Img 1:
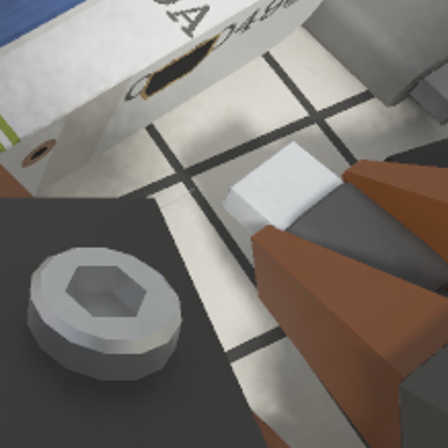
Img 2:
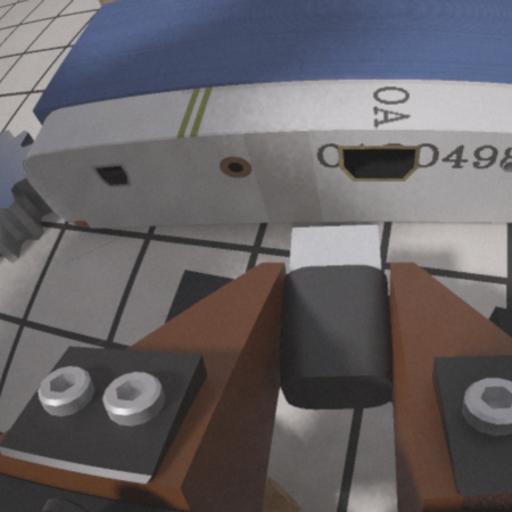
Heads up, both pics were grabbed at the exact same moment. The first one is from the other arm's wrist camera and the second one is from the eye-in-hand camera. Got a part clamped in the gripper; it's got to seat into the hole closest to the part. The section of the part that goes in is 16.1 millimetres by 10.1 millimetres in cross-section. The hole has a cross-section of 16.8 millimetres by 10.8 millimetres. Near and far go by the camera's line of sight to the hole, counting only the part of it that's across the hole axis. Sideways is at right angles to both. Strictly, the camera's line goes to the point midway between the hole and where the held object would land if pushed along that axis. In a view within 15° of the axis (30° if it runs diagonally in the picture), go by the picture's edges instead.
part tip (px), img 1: [253, 178]
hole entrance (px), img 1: [177, 69]
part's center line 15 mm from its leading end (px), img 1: [325, 240]
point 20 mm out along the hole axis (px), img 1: [251, 146]
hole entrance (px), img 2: [379, 164]
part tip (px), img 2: [336, 242]
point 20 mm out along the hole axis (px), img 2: [380, 234]
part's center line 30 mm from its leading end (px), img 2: [337, 386]
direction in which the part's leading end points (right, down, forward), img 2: [-0.04, -0.81, 0.59]
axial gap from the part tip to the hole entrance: 26.0 mm
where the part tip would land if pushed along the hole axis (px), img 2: [341, 145]
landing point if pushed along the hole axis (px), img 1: [153, 72]

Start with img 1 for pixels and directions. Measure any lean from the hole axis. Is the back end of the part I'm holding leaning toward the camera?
Yes.

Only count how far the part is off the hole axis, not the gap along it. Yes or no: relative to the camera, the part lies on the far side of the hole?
No

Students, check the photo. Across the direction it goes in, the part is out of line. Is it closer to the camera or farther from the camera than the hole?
Closer

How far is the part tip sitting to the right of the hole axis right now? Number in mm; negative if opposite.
-3.7

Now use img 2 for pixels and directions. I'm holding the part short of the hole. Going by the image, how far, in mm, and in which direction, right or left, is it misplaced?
8.9 mm, left
